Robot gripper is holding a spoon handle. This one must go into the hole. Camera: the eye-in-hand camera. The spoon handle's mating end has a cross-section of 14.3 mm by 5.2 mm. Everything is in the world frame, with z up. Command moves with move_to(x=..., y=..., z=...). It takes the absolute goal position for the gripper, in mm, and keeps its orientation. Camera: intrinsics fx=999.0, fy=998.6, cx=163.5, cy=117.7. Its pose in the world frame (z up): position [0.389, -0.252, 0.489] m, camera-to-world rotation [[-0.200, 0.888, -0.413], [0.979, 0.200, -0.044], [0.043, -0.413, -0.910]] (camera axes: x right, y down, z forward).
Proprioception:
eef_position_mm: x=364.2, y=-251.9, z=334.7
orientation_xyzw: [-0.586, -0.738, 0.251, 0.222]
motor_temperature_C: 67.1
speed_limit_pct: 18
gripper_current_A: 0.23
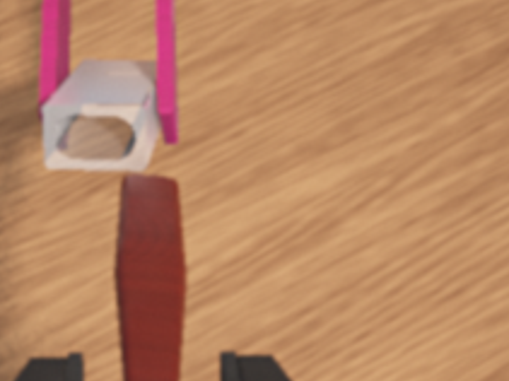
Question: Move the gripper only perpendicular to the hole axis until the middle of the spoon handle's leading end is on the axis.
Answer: move_to(x=358.2, y=-267.4, z=339.8)

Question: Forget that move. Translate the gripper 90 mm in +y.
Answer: move_to(x=364.2, y=-161.9, z=334.7)
